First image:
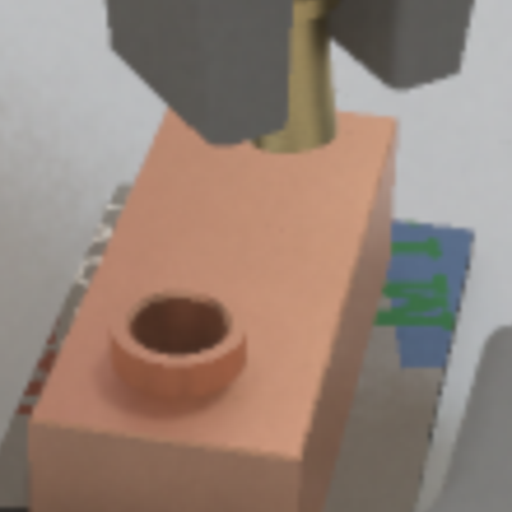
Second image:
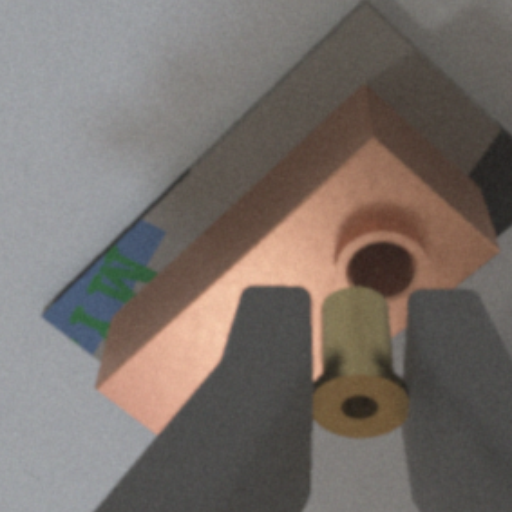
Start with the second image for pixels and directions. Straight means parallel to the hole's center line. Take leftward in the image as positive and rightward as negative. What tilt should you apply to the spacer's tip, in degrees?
2°
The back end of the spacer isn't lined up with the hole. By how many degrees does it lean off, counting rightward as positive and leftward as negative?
-2°
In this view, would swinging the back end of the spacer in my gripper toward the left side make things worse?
Yes
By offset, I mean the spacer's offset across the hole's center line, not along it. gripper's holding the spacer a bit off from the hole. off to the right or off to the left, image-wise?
to the left
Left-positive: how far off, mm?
5 mm
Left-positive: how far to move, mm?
-5 mm
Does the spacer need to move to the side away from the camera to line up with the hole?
Yes
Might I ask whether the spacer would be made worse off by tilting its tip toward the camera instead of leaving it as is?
Yes
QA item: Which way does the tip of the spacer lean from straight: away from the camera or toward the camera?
The tip leans 13° toward the camera.
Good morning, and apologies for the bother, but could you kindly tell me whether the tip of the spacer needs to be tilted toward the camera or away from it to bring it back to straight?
Away
